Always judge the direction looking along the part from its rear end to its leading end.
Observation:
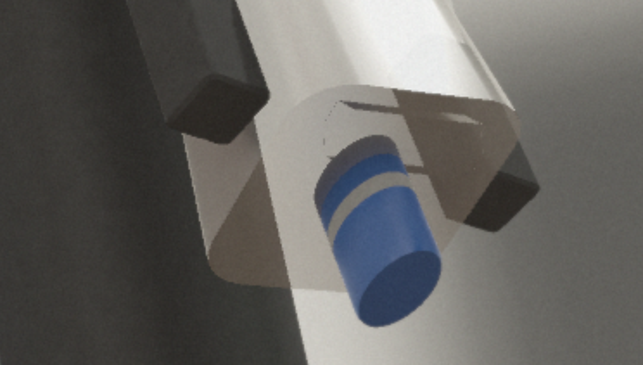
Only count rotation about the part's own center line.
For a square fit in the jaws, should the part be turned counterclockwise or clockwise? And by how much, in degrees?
13° counterclockwise

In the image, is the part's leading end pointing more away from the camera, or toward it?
toward

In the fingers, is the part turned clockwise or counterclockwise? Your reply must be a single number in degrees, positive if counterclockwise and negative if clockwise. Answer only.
-13
